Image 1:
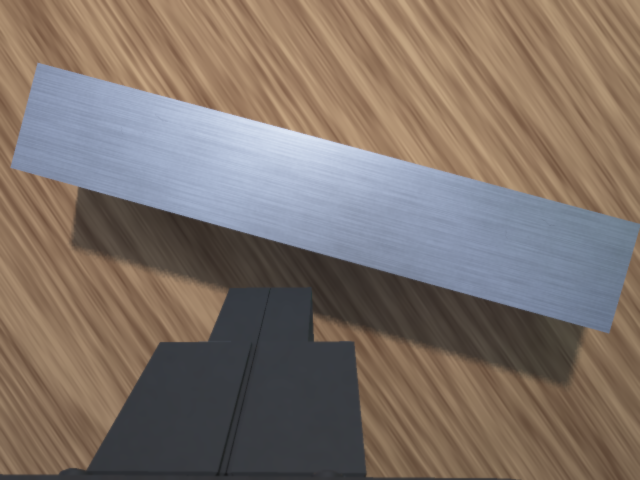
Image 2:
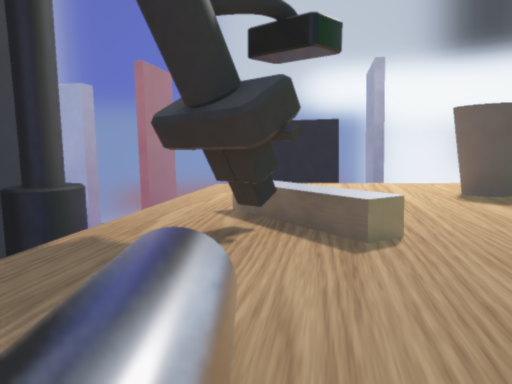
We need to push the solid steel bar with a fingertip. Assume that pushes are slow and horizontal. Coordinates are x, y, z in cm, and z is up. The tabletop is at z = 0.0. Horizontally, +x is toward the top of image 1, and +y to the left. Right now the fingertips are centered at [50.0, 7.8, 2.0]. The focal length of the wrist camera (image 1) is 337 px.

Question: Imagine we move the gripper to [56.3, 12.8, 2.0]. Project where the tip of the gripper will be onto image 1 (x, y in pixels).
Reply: [118, 113]

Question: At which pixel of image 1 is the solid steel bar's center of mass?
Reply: [318, 200]

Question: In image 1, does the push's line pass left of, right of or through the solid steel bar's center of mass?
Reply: Left of it

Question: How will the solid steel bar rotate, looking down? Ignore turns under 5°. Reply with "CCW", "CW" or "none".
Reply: CW
